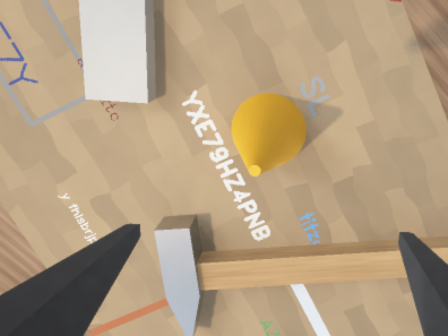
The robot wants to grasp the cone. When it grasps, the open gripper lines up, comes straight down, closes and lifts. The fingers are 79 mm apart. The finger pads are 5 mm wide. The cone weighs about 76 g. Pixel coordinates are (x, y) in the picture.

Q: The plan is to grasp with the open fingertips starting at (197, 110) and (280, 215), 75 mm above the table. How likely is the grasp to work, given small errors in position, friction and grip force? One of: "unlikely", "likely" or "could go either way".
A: unlikely
